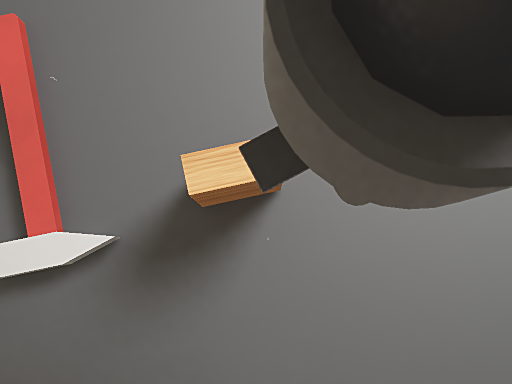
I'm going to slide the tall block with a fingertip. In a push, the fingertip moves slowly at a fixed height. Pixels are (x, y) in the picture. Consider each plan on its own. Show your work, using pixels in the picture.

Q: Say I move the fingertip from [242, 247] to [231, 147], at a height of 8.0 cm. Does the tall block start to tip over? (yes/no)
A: Center of mass: [235, 174]
The push is 8.0 cm up, and the edge of the base is 1.1 cm past the center of mass.
Tipping takes table friction over about 0.1, and most tables have more.
Answer: yes

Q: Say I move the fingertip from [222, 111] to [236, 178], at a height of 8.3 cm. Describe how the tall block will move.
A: Center of mass: [235, 174]
The push is 8.3 cm up, and the edge of the base is 1.1 cm past the center of mass.
Tipping takes table friction over about 0.1, and most tables have more.
Answer: It starts to tip over.
